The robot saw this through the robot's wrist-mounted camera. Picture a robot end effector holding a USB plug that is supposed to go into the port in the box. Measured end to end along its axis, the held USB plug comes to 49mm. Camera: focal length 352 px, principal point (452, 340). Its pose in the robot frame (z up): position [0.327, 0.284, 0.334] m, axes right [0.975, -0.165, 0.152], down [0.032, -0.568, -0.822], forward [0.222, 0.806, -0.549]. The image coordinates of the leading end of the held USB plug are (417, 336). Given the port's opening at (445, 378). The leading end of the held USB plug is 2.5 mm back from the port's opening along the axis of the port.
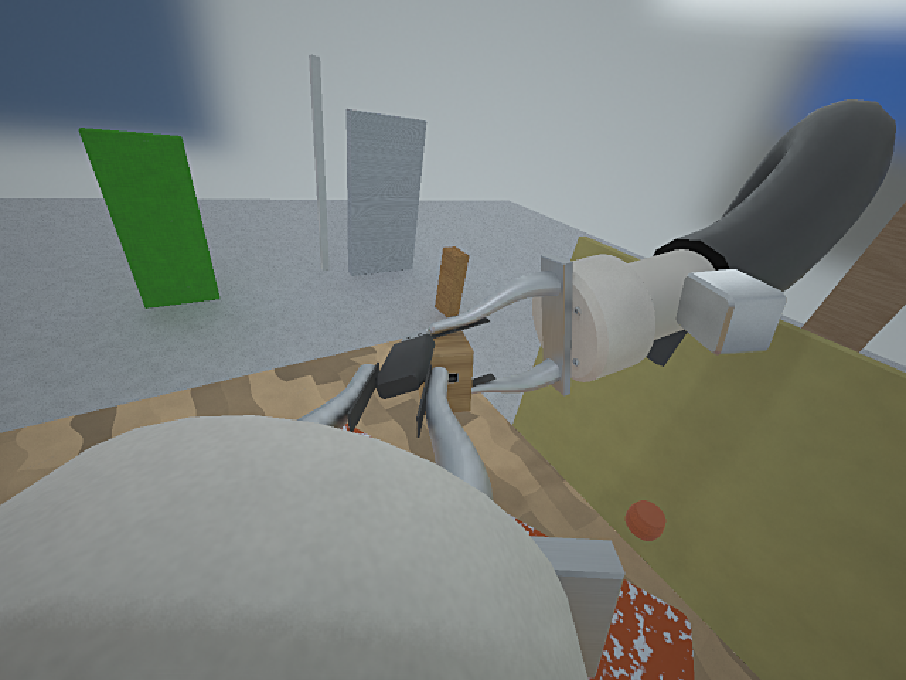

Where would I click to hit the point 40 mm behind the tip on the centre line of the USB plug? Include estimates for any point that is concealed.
(402, 375)

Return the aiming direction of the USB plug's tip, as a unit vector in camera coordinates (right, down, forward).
[0.04, -0.36, 0.93]

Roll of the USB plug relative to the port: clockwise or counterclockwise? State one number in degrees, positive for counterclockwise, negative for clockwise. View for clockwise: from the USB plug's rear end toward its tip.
+21

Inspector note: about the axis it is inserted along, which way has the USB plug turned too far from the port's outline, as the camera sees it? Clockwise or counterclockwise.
counterclockwise

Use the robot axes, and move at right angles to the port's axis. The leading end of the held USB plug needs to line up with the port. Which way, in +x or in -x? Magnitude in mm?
+x, 16 mm

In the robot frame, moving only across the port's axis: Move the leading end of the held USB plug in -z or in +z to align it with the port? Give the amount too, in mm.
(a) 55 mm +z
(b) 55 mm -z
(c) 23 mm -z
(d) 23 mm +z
c

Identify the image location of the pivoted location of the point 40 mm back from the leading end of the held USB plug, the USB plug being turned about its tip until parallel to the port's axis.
(428, 381)

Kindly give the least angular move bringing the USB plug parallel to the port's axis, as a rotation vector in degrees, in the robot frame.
[2, 2, 13]

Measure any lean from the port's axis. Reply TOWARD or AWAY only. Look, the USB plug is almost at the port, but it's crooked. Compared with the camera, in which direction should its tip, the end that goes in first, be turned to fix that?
TOWARD

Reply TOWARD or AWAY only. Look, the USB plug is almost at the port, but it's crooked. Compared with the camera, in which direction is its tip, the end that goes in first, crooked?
AWAY

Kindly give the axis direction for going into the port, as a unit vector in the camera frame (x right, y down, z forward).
[-0.19, -0.41, 0.89]

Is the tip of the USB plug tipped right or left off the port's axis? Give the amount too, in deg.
right, 12°

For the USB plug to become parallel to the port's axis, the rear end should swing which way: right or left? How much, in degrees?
right, 12°

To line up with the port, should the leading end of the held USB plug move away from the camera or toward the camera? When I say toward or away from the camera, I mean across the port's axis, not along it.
away

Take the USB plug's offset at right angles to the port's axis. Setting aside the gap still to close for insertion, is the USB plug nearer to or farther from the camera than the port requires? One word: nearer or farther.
nearer

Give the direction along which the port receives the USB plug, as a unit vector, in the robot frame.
[0.00, 0.98, -0.18]

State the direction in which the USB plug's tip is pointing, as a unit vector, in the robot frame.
[0.23, 0.95, -0.21]

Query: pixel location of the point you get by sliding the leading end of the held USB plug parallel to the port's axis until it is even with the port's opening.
(416, 334)

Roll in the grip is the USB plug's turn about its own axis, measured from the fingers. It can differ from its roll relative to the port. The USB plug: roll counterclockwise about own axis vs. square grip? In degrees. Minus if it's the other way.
+21

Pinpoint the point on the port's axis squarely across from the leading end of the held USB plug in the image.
(446, 381)
